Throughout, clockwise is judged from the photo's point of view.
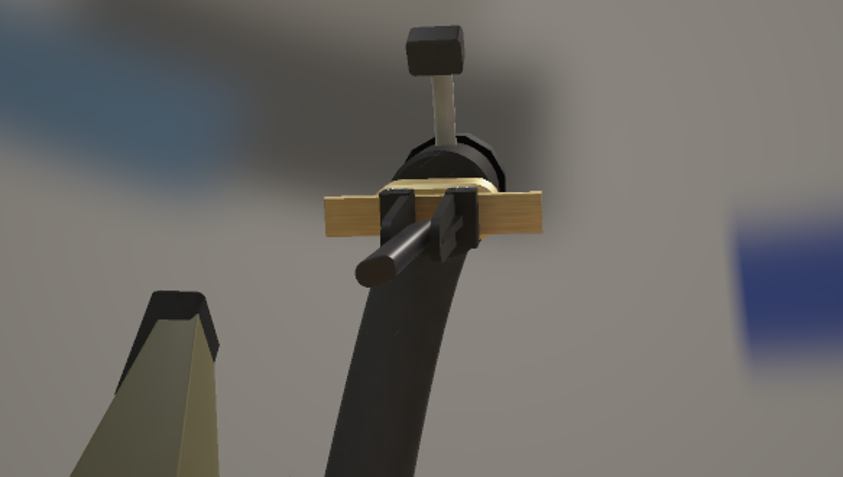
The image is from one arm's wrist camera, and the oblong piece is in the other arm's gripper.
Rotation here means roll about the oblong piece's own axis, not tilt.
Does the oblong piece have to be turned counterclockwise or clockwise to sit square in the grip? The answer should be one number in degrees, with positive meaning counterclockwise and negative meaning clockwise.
-19

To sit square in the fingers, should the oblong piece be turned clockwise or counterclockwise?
Clockwise
